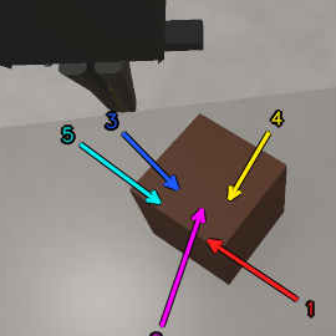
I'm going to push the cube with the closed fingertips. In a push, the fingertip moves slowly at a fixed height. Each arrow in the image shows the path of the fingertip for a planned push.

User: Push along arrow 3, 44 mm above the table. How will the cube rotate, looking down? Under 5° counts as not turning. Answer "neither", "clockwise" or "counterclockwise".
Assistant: counterclockwise
